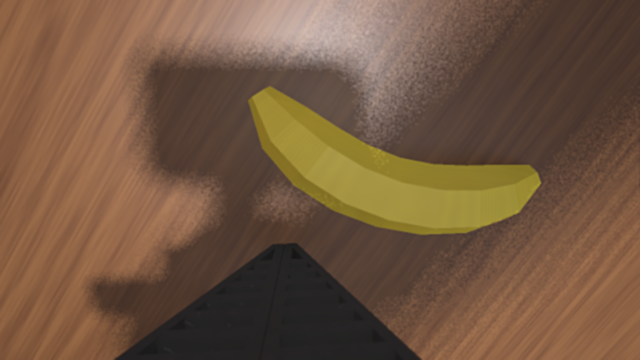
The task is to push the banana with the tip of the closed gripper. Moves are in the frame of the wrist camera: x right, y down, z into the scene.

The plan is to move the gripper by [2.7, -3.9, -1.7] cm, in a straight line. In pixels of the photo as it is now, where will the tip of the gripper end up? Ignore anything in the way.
[355, 161]

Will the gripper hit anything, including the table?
Yes

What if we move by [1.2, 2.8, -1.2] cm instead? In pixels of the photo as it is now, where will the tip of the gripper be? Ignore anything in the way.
[315, 343]
